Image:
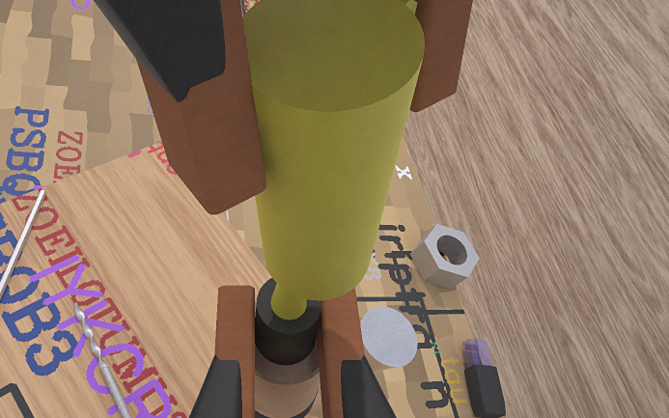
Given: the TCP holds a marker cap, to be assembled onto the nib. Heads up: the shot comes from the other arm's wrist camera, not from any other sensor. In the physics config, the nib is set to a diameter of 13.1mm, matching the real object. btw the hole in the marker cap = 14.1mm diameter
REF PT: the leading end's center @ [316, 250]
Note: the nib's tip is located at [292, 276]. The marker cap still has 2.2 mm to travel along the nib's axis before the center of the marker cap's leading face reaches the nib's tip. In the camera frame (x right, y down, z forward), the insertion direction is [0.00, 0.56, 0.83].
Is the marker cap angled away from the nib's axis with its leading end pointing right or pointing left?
right
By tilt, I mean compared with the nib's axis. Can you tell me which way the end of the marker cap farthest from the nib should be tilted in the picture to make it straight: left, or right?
Right
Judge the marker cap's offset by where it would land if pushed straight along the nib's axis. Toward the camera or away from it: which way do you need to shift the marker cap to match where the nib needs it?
Toward
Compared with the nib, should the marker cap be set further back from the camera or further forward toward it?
Further forward
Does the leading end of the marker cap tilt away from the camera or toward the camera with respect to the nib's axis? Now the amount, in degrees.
away, 4 degrees
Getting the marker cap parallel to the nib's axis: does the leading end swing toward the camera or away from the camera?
toward
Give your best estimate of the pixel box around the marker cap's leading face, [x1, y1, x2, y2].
[264, 205, 370, 300]
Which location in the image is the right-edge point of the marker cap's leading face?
[370, 258]
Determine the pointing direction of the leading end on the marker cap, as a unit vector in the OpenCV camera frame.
[0.08, 0.52, 0.85]
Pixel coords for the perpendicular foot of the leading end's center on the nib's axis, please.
[292, 270]
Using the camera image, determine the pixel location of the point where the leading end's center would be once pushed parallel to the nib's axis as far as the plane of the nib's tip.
[315, 257]
